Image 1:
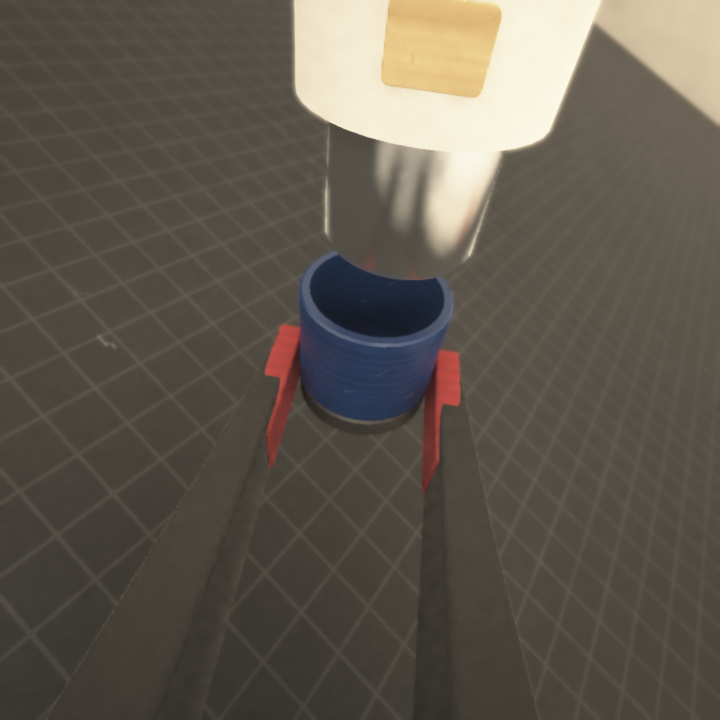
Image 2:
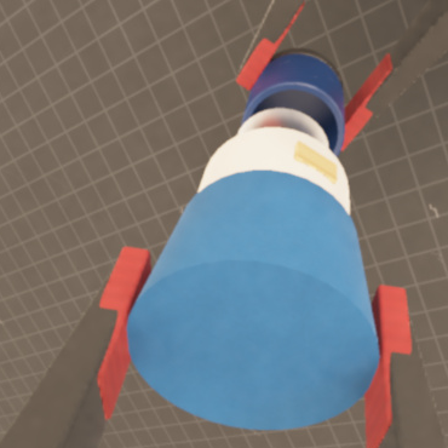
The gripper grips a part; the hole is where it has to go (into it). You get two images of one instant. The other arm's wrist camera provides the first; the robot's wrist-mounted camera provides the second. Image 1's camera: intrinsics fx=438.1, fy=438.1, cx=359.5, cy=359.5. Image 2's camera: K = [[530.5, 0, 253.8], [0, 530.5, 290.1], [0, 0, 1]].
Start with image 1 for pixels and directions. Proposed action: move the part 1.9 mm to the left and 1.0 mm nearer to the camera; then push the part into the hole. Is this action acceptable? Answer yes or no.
Yes. It's already straight, so go ahead.
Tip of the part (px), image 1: (398, 236)
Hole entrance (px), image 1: (377, 289)
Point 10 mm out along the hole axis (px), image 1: (385, 240)
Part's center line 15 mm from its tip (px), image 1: (415, 139)
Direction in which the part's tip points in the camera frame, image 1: [-0.09, 0.67, 0.74]
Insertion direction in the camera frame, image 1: [-0.10, 0.66, 0.74]
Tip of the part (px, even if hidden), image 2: (281, 152)
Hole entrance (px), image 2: (292, 135)
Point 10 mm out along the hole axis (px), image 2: (290, 153)
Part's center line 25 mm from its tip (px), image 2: (272, 208)
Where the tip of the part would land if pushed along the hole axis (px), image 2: (284, 133)
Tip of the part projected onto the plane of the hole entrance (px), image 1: (388, 287)
